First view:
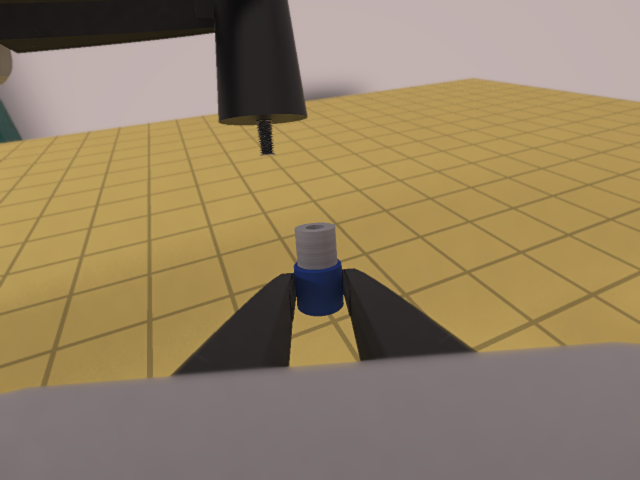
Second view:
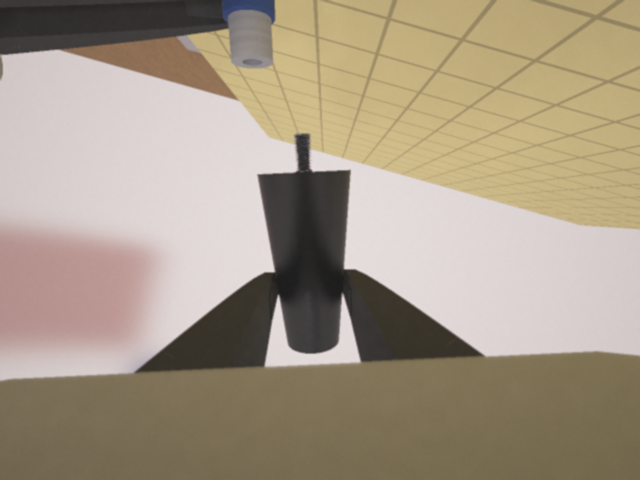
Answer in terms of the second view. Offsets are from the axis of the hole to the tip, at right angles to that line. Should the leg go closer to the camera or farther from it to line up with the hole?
Farther
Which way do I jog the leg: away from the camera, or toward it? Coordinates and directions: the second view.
away
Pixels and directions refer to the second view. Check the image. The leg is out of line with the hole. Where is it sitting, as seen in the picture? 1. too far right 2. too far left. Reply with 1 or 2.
1
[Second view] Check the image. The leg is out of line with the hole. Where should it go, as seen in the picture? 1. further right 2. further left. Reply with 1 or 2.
2
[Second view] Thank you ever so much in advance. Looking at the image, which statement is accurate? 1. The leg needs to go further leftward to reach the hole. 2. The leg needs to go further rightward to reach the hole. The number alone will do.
1
